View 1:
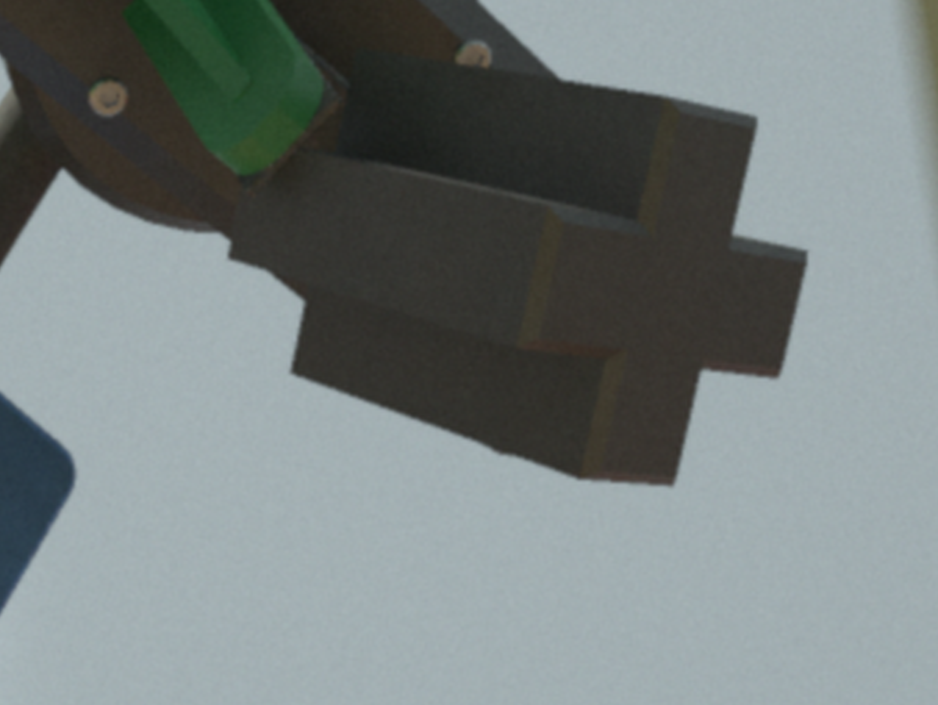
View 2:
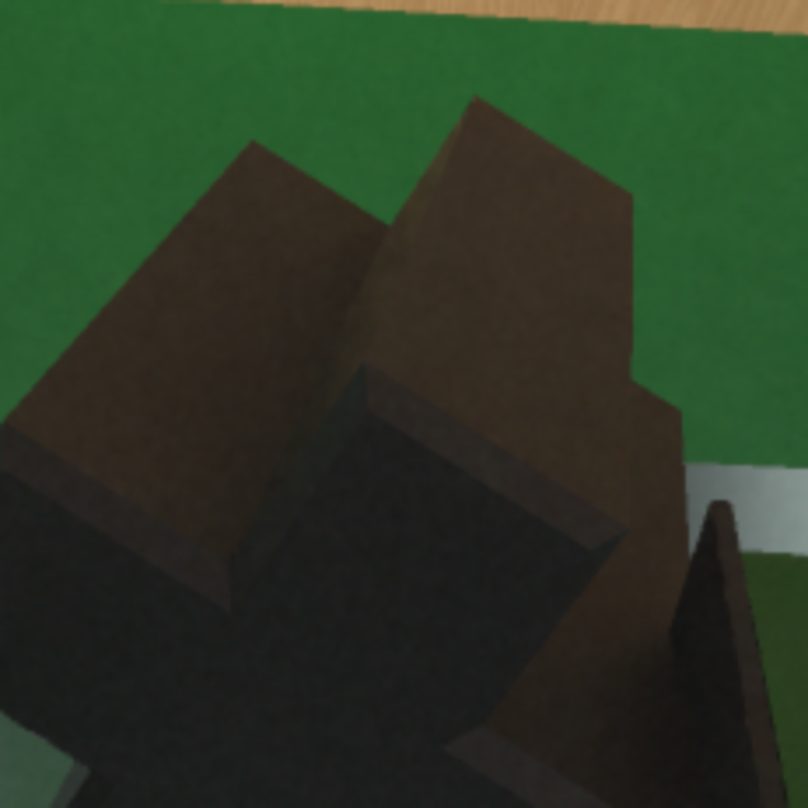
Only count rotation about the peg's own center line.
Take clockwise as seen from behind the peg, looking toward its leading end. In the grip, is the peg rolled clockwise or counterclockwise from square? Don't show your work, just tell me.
clockwise
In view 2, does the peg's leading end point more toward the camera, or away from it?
away
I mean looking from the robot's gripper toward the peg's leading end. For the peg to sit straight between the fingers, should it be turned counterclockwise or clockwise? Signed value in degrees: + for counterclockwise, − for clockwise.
27
